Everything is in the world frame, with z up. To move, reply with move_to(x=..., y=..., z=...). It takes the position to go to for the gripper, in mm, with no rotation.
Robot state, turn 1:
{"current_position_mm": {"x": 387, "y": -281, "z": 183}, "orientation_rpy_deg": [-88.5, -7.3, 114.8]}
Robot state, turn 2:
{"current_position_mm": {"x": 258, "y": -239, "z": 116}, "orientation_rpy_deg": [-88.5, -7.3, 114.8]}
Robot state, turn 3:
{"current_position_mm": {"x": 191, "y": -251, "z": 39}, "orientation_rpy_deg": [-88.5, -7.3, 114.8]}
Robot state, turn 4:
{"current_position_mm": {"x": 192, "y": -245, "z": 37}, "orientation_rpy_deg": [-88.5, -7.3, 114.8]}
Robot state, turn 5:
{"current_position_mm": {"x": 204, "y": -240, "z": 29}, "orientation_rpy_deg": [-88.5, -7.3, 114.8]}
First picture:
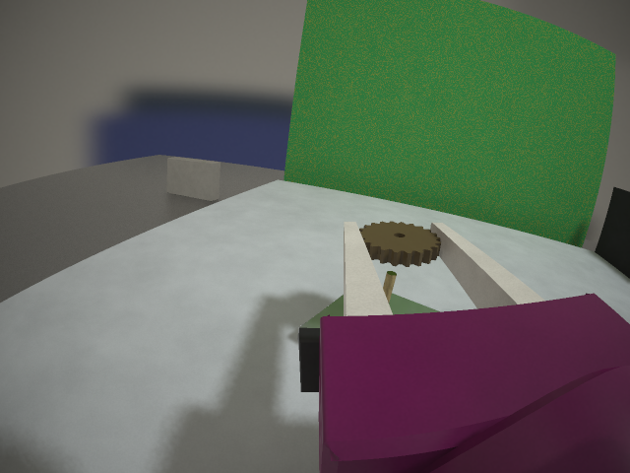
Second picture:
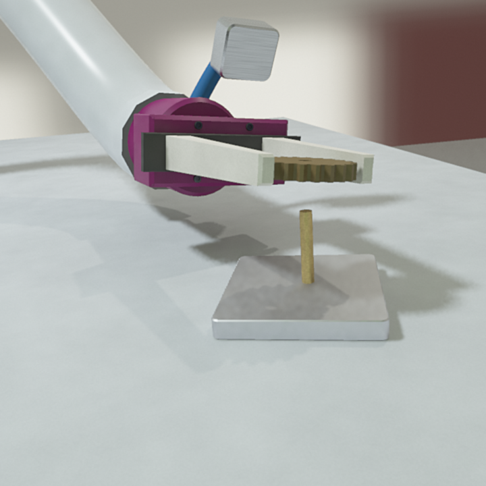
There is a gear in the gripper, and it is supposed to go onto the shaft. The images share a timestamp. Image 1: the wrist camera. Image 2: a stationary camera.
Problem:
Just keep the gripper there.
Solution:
move_to(x=204, y=-240, z=29)
